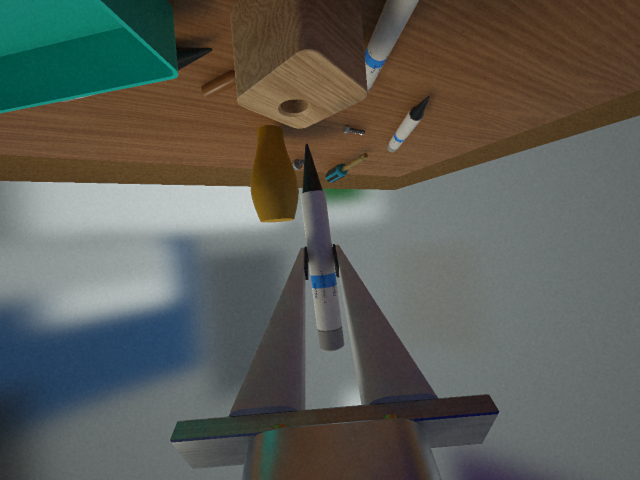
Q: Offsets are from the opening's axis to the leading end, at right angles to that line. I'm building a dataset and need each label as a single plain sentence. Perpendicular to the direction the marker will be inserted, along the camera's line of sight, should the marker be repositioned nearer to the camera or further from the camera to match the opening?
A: It should be repositioned nearer to the camera.
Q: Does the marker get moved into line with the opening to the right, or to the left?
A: left
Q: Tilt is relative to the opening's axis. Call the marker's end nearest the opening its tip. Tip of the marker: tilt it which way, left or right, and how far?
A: 2° to the right
